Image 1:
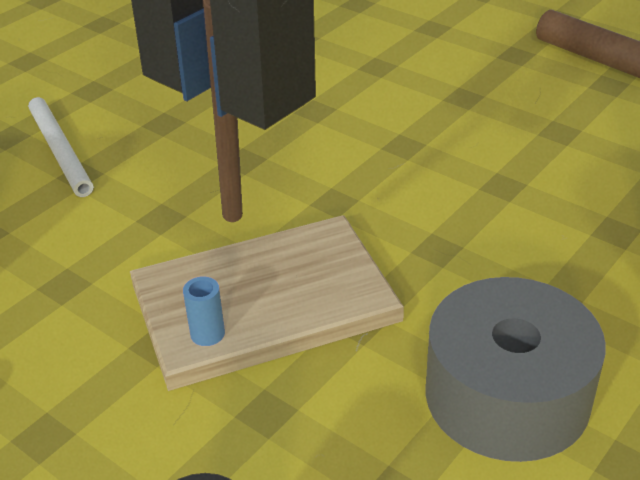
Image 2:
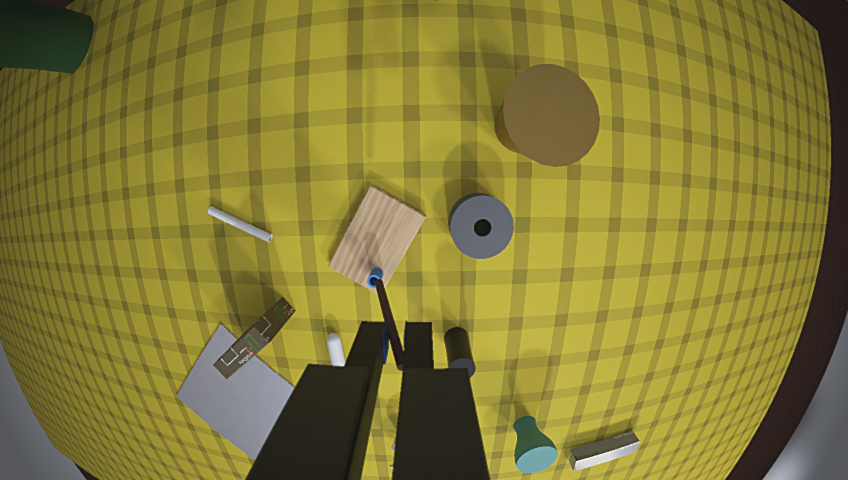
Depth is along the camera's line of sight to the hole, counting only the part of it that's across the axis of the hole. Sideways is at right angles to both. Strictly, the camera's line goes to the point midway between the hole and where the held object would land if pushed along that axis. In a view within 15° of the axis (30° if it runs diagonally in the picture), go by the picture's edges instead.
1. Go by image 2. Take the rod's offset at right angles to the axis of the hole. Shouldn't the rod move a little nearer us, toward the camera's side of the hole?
No

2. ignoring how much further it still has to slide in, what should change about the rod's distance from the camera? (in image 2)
make it farther

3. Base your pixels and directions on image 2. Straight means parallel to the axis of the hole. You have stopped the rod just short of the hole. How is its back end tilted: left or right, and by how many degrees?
Right, 18°

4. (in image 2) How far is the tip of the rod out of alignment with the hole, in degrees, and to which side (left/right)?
18 degrees, left

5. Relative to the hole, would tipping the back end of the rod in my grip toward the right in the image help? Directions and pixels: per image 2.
No

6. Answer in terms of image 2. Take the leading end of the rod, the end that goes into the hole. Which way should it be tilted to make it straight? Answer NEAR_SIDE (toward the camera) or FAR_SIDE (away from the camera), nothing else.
FAR_SIDE

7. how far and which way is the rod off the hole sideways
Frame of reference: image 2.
3.1 mm right

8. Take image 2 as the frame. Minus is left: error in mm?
3.1 mm
